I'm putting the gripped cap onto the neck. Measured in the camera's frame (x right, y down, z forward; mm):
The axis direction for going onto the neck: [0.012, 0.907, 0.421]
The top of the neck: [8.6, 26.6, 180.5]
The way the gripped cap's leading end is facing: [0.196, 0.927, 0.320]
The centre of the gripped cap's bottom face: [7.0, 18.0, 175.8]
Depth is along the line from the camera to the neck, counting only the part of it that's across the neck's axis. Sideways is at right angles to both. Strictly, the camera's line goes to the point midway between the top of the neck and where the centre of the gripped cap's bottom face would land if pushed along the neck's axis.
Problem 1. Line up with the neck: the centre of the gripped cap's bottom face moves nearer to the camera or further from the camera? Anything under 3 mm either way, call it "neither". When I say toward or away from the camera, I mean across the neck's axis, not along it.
neither
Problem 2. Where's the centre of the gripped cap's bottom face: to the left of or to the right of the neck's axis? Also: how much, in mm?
1.4 mm left
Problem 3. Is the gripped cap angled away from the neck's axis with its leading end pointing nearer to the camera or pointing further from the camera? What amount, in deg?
5.4 deg nearer
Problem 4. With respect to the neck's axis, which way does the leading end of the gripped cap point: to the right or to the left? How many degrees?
10.9 deg right
